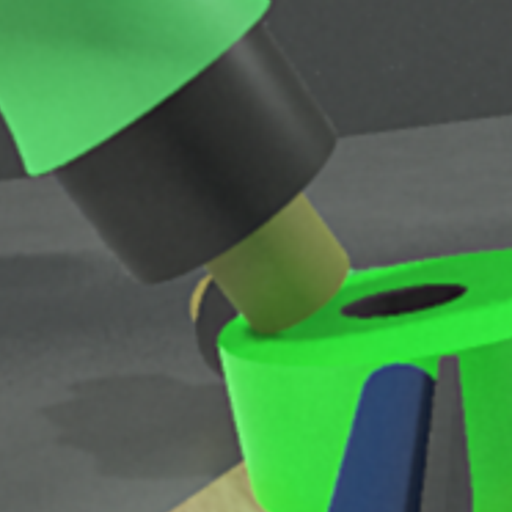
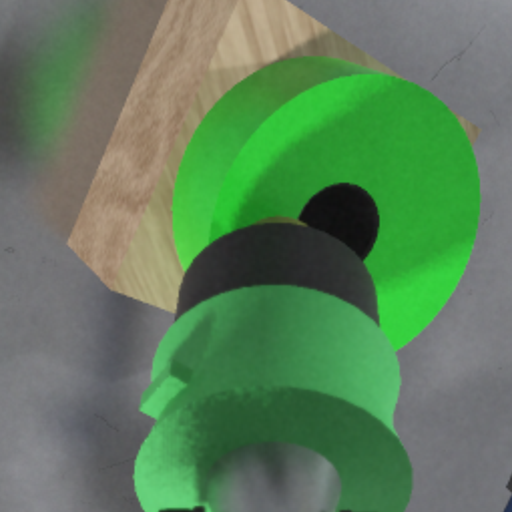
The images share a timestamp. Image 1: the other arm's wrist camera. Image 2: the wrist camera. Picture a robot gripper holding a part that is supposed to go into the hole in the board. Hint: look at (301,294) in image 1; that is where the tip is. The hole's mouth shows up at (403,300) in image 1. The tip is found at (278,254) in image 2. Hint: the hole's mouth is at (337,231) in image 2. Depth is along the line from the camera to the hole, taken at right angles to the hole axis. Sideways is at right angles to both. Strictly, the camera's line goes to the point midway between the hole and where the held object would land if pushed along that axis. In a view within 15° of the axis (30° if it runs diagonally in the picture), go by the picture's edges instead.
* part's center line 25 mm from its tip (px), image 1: (210,172)
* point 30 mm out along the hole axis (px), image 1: (370,119)
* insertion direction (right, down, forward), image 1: [0.17, 0.98, 0.02]
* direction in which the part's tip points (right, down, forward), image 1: [0.51, 0.81, 0.30]
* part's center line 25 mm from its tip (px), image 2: (277,328)
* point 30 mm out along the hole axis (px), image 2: (406,277)
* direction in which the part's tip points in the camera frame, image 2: [0.02, -0.73, 0.68]
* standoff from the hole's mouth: 4.4 mm
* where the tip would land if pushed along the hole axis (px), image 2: (270,248)
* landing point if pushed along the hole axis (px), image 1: (306,320)
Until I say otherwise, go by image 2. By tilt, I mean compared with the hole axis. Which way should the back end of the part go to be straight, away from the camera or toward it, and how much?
Away from the camera, 10 degrees.
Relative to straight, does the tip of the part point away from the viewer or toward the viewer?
away
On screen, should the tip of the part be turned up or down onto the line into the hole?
down
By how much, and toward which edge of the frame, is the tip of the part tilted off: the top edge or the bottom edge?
26° toward the top edge
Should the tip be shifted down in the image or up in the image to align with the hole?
up
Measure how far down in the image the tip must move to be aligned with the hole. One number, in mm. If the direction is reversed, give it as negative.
-11.3
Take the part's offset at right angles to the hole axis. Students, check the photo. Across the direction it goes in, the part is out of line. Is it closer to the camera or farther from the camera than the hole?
Closer
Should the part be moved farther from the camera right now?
Yes
